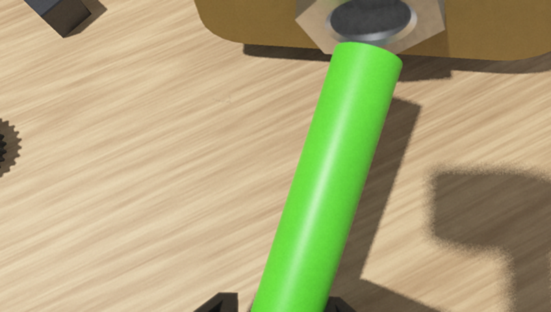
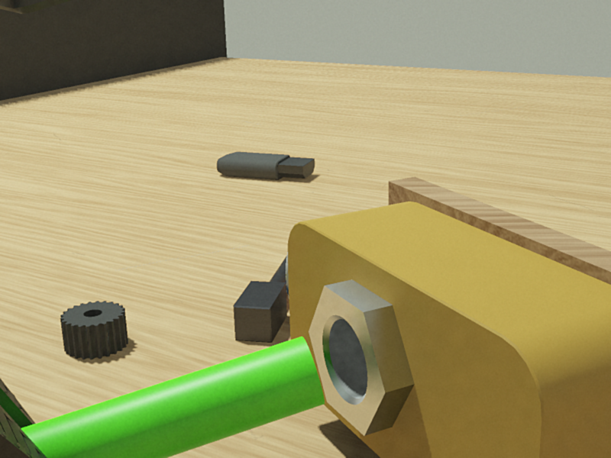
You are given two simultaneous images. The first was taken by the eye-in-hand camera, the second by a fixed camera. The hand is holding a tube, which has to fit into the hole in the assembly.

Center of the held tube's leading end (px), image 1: [367, 57]
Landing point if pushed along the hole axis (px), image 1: [368, 25]
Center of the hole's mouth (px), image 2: [343, 359]
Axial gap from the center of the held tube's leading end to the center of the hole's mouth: 8.5 mm
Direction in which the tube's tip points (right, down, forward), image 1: [0.30, -0.95, 0.00]
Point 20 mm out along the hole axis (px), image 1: [367, 100]
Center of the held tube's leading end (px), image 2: [312, 370]
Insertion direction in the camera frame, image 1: [0.08, -0.97, 0.22]
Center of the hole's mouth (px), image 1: [369, 24]
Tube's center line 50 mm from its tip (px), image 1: [305, 251]
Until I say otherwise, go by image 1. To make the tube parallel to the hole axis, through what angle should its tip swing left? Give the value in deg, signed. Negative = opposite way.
16
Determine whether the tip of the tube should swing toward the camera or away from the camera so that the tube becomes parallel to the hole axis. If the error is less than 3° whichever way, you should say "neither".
Away
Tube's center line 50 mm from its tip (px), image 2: [107, 438]
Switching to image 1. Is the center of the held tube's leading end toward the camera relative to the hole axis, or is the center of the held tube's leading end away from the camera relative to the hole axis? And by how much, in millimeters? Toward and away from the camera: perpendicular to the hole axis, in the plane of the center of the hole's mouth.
Away, 0.6 mm
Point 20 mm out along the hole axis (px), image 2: [269, 379]
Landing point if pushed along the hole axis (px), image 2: [343, 361]
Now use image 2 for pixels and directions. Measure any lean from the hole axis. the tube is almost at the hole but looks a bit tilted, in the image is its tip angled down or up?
its tip is angled up.
